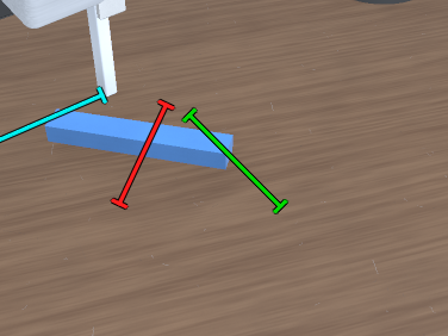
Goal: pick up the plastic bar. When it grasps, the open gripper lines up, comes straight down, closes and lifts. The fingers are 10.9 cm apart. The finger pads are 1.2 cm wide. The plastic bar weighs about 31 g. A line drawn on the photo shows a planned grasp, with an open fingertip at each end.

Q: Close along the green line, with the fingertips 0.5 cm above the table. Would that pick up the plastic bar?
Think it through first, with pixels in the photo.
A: Open fingertips: (189, 115) and (280, 206)
Way in: clear.
The fingers overlap it by 0.8 cm from their tips.
They meet a corner or a slope.
That's too steep for friction to hold.
Answer: No
